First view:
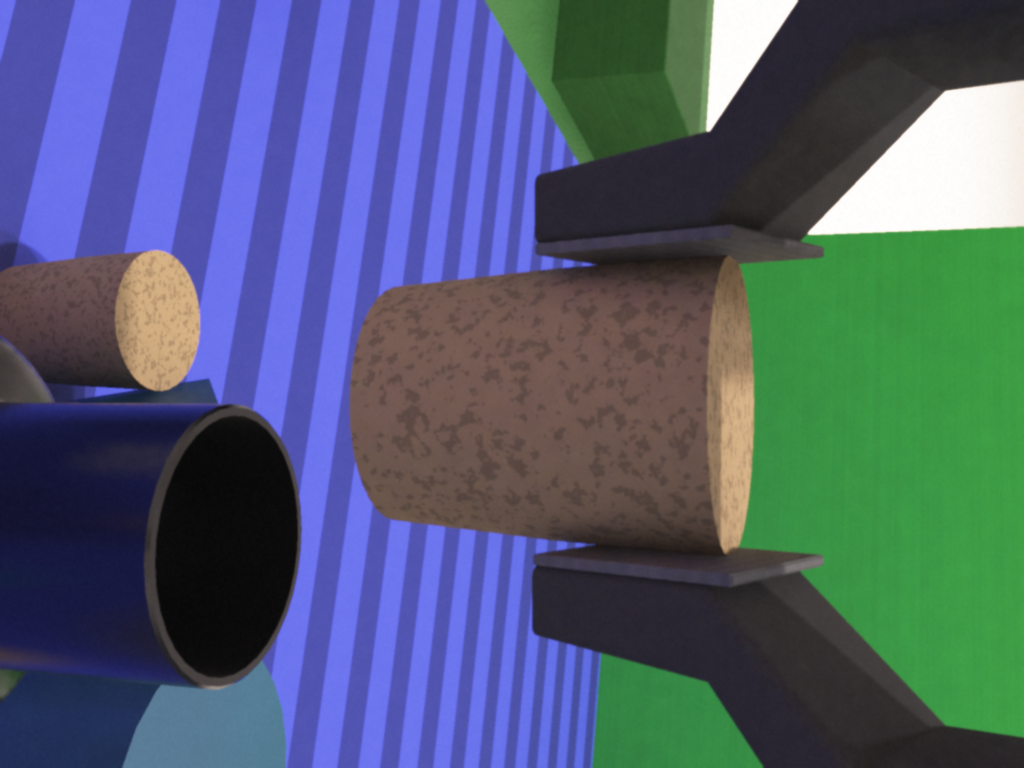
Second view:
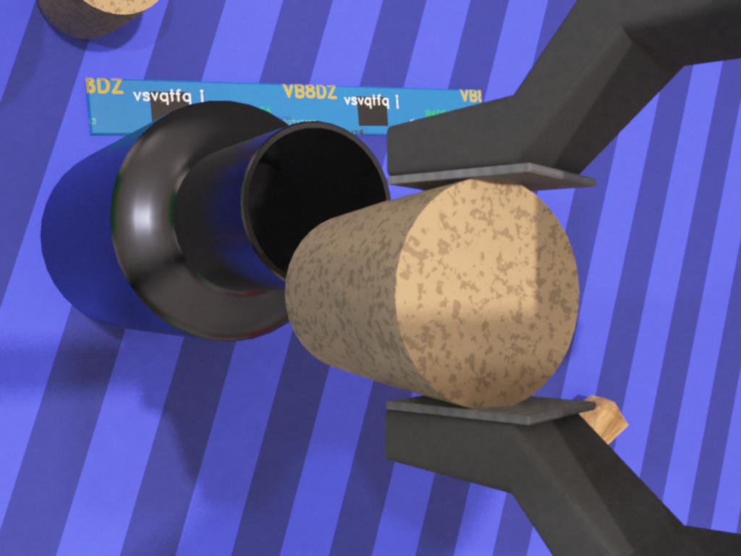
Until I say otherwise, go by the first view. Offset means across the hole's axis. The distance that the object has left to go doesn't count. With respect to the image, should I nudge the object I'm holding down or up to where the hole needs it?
down
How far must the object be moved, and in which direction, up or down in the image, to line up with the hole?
17.8 mm down
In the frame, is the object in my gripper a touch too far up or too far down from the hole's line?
up
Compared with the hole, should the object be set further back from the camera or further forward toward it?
Further forward
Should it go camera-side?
Yes.
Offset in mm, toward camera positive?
-2.5 mm
